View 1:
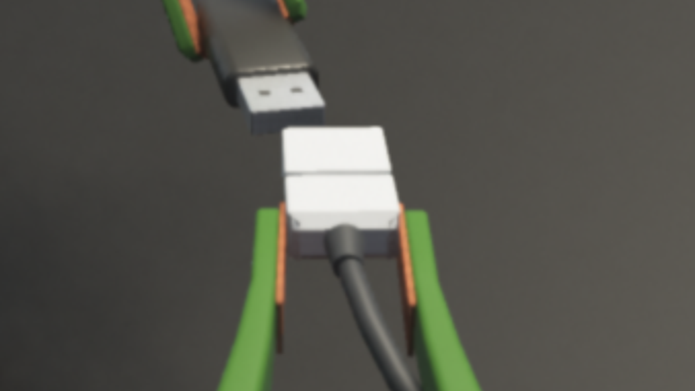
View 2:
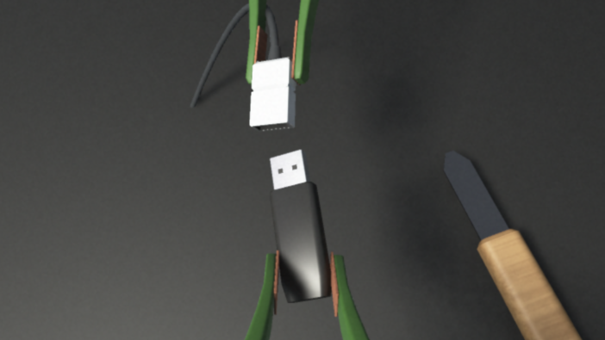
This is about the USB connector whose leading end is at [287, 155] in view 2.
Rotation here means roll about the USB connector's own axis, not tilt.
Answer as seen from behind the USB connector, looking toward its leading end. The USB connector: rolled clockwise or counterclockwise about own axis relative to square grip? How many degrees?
23.3° counterclockwise
